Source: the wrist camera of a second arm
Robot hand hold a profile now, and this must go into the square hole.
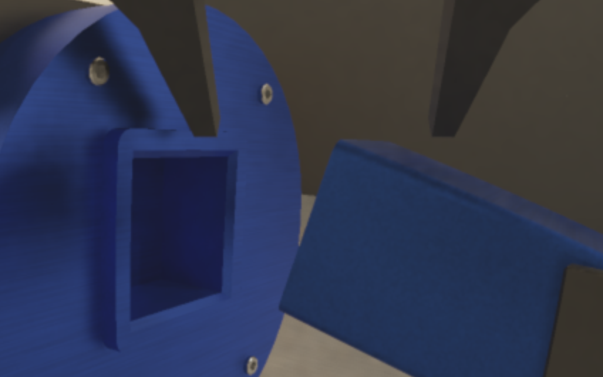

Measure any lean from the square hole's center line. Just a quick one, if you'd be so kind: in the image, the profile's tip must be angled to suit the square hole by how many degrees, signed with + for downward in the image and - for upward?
+15°

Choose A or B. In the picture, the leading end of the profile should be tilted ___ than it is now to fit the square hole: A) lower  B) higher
A

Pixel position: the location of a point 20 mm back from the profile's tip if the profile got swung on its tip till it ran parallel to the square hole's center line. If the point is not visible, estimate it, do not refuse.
(448, 235)

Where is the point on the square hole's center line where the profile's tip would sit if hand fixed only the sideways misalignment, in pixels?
(334, 256)

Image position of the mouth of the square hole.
(187, 233)

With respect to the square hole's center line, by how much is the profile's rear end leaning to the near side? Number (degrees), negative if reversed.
-7

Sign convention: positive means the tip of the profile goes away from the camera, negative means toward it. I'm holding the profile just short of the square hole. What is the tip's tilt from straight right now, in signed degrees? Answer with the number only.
-7

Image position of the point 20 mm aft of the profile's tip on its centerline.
(441, 266)

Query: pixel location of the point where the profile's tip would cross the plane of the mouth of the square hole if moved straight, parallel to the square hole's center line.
(190, 201)
